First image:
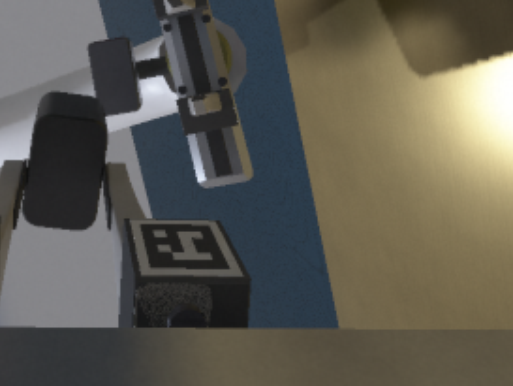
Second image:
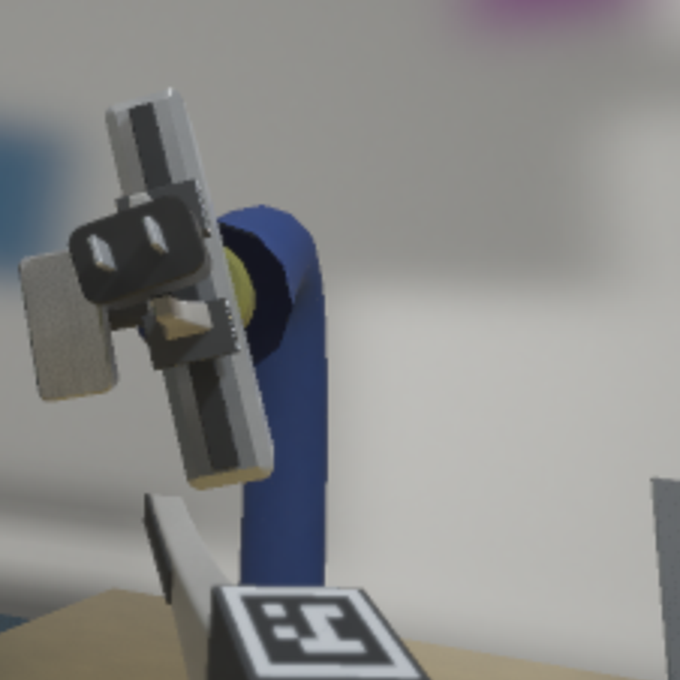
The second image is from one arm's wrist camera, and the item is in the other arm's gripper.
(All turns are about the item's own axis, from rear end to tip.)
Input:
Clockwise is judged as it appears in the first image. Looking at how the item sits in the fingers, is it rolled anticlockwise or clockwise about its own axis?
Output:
clockwise
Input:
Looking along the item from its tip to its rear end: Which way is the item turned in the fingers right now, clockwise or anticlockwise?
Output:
anticlockwise
